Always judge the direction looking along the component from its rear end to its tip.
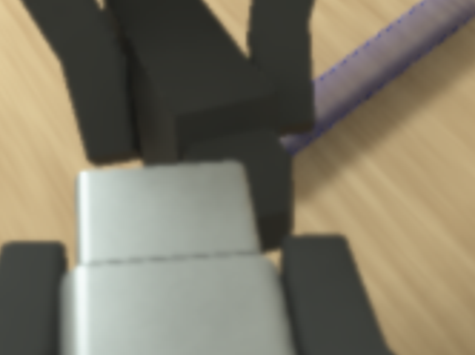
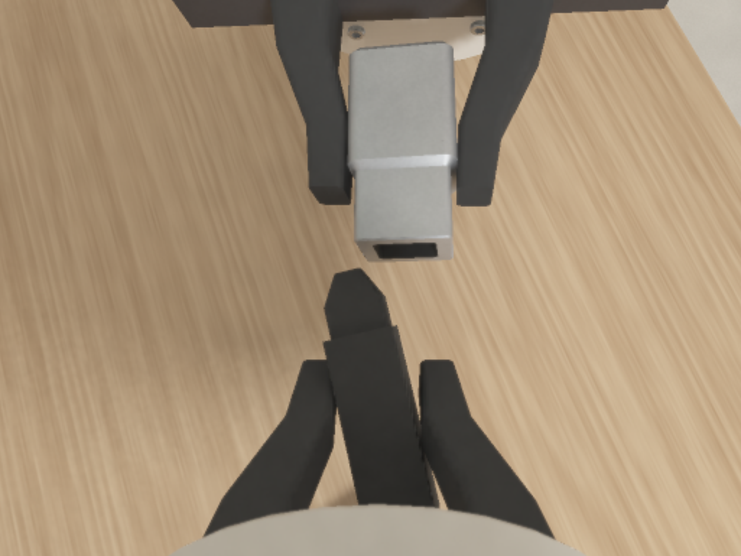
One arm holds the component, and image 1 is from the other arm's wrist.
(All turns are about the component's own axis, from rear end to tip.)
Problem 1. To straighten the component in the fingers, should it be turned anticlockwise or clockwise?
Clockwise
